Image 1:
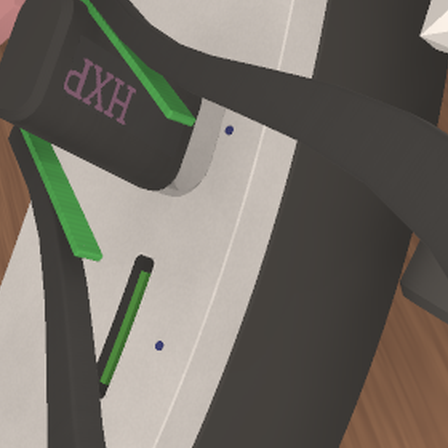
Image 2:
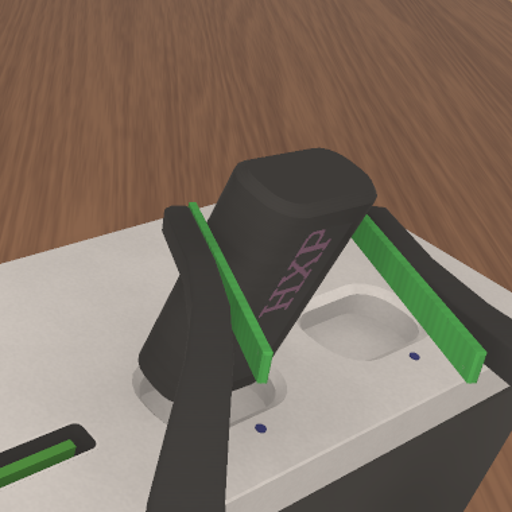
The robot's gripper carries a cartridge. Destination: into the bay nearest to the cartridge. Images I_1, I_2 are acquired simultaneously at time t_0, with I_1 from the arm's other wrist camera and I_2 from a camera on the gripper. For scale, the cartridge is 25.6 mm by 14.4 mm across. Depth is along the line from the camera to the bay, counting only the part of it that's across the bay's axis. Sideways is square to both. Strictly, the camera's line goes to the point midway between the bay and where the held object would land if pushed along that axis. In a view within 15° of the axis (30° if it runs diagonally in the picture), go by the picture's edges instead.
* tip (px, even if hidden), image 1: [168, 134]
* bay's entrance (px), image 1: [187, 125]
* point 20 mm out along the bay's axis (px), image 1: [124, 96]
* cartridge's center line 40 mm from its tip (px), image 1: [51, 64]
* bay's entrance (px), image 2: [210, 382]
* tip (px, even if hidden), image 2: [197, 369]
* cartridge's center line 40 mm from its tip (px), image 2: [291, 208]
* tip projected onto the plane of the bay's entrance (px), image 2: [192, 383]
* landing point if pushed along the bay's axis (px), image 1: [179, 139]
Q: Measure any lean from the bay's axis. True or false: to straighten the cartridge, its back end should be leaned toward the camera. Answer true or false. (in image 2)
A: false
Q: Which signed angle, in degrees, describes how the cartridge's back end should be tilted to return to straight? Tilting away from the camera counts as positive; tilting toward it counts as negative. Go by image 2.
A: +2°
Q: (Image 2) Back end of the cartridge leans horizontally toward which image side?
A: Right
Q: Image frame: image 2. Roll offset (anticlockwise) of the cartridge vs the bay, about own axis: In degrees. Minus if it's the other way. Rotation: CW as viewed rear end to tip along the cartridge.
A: 0
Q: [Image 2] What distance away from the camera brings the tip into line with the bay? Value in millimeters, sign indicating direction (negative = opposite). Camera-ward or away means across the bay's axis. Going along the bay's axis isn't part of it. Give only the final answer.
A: 2
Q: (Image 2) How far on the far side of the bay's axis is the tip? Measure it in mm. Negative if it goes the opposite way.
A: -2
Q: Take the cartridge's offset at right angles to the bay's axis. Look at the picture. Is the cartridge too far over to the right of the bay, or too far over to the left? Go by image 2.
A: left
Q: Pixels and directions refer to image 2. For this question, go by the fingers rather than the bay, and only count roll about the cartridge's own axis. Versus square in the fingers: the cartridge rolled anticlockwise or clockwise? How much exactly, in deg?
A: anticlockwise, 29°
